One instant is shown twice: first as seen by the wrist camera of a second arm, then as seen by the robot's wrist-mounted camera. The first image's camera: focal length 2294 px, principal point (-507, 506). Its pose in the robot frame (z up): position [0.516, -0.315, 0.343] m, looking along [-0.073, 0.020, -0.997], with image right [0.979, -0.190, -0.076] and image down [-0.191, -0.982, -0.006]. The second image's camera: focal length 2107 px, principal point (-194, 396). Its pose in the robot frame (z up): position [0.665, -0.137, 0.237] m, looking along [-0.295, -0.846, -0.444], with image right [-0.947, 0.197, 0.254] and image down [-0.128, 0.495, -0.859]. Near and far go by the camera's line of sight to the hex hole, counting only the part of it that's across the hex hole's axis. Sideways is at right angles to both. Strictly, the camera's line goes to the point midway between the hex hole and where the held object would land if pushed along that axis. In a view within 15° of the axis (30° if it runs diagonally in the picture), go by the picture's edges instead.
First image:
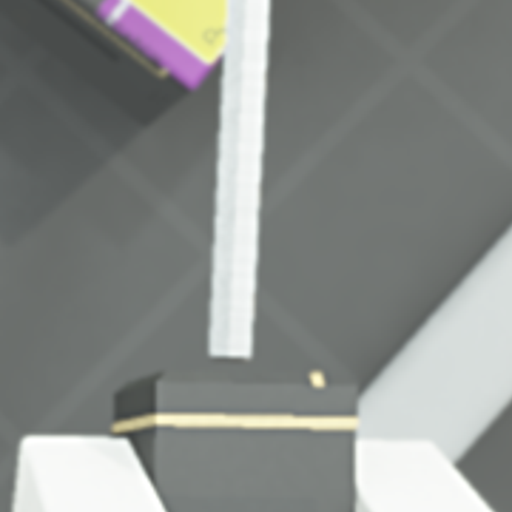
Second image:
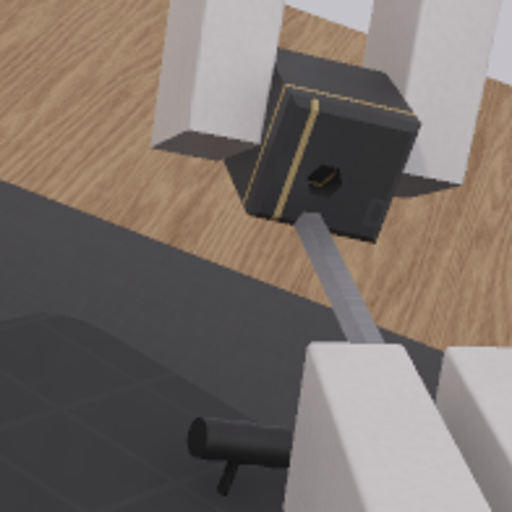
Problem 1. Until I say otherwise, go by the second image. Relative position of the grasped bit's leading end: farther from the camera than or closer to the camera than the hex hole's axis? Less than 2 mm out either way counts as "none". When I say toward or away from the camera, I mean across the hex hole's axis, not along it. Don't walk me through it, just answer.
Farther

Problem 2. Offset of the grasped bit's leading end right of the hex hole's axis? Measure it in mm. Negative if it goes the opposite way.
-3.2

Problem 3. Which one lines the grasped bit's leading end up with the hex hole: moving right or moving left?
Right

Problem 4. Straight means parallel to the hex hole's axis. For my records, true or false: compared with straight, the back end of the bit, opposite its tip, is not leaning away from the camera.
True

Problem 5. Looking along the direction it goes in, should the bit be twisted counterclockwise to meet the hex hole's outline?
No.

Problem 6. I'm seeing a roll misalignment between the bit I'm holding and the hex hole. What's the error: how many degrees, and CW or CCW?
12° CCW

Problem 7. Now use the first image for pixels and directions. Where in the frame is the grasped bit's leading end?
(229, 359)

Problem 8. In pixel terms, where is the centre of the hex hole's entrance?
(237, 379)

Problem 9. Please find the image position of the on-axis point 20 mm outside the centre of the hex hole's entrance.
(242, 99)

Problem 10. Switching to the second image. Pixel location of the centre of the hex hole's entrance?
(324, 181)

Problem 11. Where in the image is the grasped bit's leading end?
(309, 224)

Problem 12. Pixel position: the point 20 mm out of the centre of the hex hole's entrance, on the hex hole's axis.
(370, 264)

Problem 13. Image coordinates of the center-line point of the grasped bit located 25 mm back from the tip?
(360, 330)

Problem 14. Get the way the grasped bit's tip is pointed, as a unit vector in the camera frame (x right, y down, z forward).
[0.03, -0.44, 0.90]

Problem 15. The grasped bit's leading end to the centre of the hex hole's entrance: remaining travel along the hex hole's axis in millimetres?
1.8 mm

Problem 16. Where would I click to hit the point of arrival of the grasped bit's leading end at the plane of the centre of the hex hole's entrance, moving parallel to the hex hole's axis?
(305, 217)

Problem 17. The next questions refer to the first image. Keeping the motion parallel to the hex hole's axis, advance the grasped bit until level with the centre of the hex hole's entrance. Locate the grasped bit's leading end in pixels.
(229, 383)
